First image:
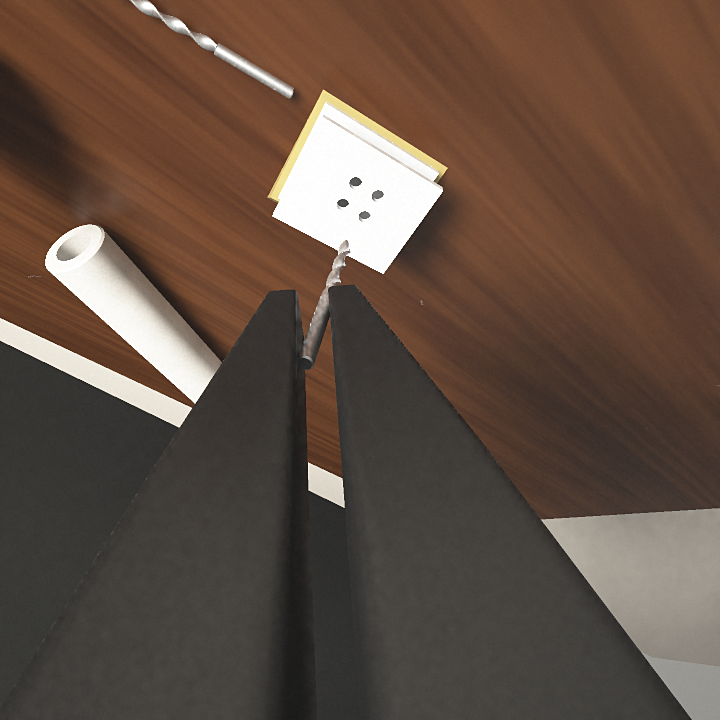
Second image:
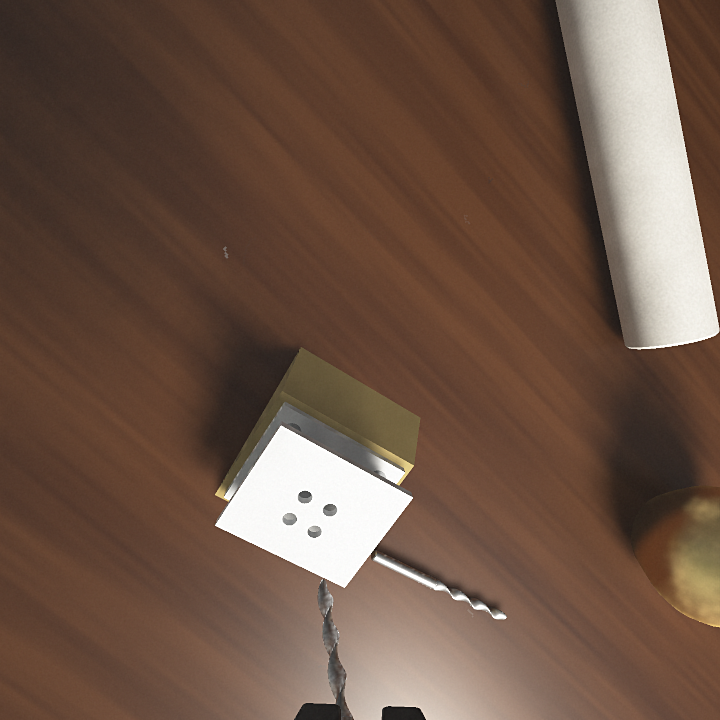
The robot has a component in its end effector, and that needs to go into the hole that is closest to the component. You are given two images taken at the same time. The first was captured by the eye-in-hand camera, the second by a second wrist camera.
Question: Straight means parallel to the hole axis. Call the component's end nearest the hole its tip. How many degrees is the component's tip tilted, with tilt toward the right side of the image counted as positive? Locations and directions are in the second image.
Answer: -6°

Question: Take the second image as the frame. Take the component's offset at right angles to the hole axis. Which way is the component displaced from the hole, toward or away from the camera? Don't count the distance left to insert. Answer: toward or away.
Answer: away

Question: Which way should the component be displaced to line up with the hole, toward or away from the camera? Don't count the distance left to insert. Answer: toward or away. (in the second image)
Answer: toward

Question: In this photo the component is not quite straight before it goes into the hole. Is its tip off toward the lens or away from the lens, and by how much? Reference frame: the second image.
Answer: Toward the lens, 5°

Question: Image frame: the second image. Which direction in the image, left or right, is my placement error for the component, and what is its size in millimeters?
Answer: Left, 1.9 mm

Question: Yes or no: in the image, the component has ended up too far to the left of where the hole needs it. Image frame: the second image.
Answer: Yes
